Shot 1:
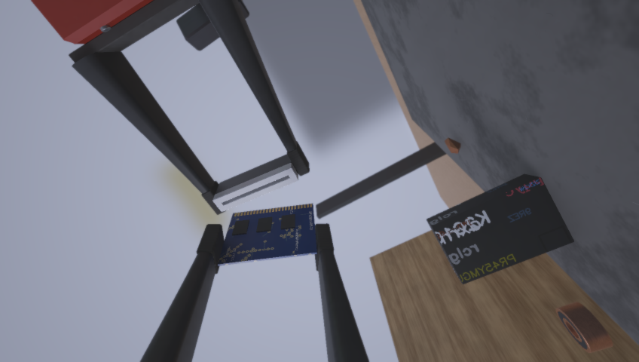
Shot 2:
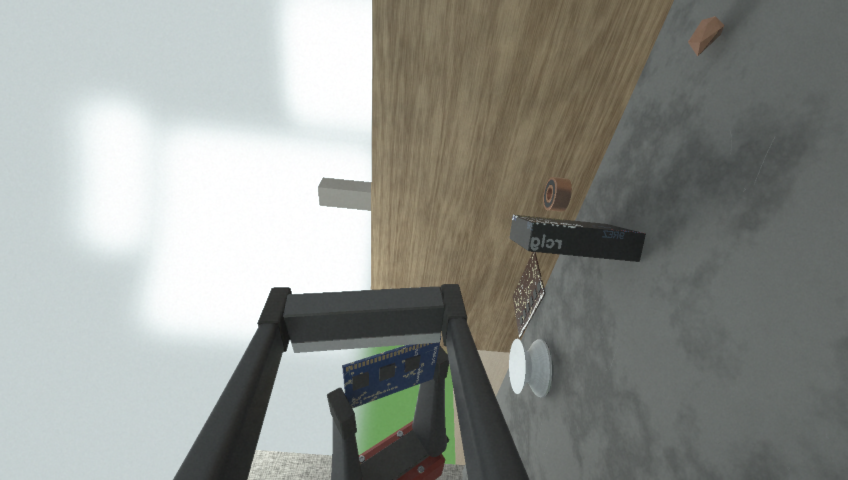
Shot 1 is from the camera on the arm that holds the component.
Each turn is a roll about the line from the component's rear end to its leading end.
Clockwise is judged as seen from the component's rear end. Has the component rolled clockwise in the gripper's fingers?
no
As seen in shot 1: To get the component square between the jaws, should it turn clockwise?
yes
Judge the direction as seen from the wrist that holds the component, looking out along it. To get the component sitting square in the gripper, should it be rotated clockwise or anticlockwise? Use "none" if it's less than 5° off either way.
clockwise
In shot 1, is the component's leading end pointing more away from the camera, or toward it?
away
